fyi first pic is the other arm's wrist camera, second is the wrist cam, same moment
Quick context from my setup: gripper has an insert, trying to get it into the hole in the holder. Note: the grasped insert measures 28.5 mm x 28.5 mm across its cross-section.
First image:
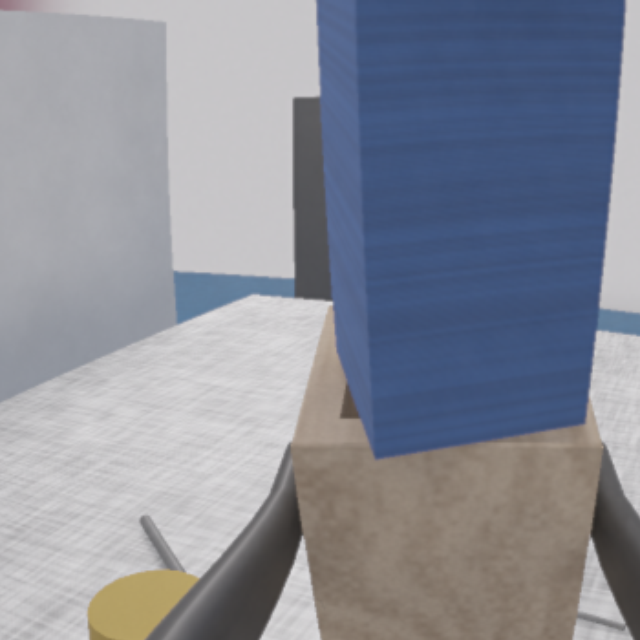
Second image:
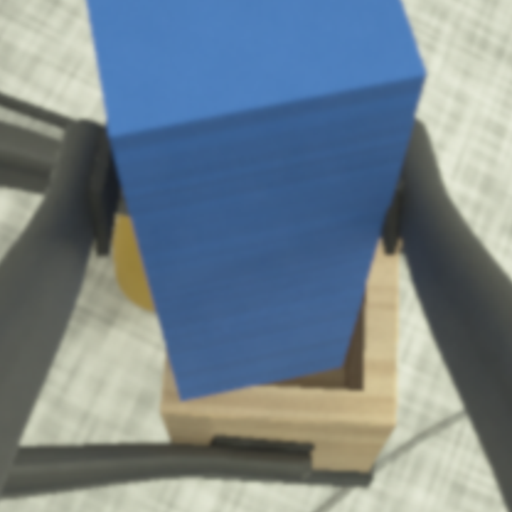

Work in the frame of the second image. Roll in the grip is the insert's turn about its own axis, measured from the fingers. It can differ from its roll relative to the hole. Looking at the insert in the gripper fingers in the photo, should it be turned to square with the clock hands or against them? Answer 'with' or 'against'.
with

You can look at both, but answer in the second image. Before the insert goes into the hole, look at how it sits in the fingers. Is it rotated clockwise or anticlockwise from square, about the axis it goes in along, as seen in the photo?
It's rotated anticlockwise from square.

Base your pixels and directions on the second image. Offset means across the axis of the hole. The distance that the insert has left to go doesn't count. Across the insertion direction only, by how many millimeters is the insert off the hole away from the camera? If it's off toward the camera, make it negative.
-0.7 mm

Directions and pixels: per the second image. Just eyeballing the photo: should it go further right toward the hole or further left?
It should go further right.

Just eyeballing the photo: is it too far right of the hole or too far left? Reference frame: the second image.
It's too far left.

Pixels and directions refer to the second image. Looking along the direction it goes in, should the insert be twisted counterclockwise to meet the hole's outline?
No.

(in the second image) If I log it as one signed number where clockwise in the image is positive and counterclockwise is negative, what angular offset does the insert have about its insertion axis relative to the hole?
-16°

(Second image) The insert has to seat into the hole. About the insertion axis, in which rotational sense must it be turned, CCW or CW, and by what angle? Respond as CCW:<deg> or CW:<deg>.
CW:16
